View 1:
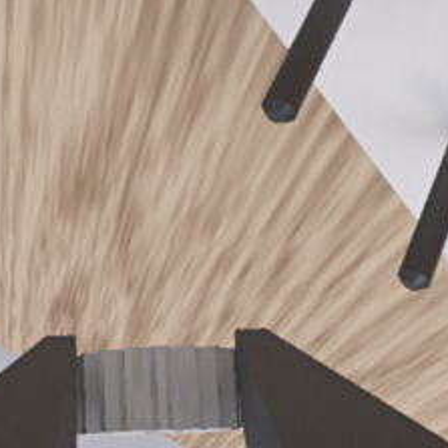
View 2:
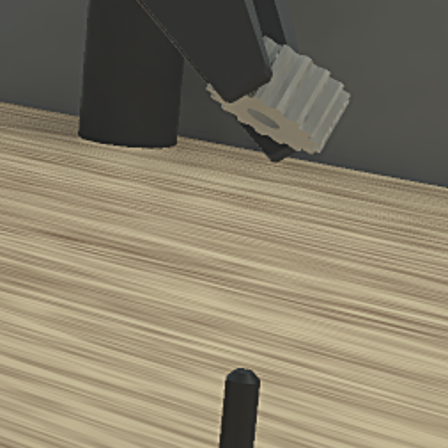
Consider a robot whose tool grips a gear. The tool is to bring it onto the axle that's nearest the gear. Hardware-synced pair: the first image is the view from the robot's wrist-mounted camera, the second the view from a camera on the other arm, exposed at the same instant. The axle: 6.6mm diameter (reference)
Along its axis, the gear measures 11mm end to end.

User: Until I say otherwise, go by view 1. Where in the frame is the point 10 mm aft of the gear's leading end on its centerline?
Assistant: (159, 424)

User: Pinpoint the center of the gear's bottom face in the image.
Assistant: (156, 354)

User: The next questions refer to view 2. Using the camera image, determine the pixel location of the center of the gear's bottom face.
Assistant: (263, 119)

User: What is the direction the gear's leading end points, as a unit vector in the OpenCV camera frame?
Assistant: [-0.51, 0.84, -0.20]

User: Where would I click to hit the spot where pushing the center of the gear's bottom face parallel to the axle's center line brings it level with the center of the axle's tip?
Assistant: (238, 369)

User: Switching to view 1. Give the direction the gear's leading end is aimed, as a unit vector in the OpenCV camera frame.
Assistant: [-0.03, -0.95, 0.31]

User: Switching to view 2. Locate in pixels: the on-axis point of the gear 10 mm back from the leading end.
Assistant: (289, 73)

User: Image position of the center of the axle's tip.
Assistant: (243, 370)

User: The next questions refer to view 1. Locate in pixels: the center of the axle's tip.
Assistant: (275, 117)

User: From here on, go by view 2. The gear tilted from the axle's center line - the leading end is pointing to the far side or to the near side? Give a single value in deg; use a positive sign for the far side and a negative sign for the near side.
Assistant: -21

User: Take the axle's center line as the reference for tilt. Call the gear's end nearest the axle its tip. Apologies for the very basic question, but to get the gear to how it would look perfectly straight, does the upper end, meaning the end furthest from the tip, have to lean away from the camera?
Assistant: No

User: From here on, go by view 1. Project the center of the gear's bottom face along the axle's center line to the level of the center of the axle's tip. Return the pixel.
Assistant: (276, 113)

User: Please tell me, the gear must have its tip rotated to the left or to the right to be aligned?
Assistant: To the right.
